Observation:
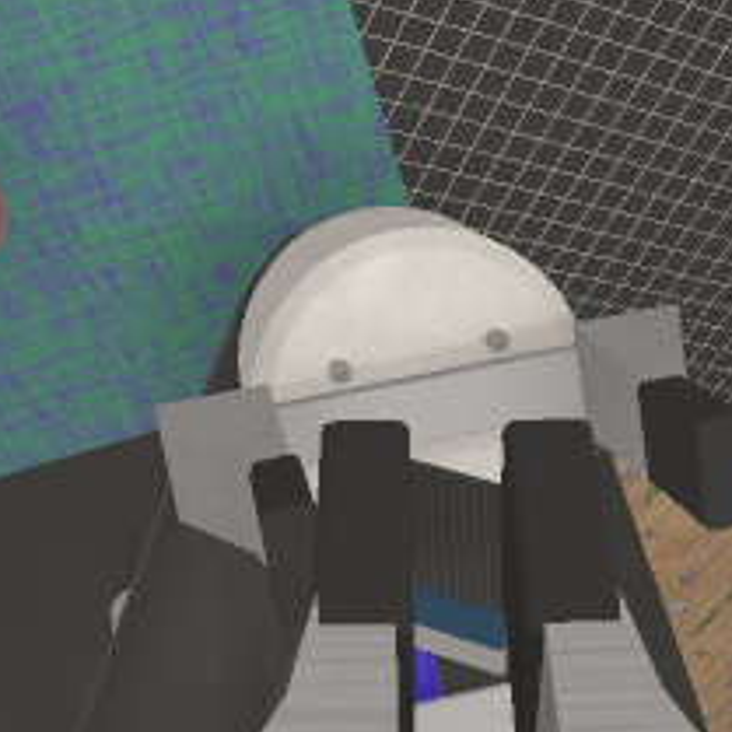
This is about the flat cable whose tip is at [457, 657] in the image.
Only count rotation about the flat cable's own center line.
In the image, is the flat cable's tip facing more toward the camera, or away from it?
Away

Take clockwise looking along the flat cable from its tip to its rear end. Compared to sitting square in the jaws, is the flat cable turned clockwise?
No
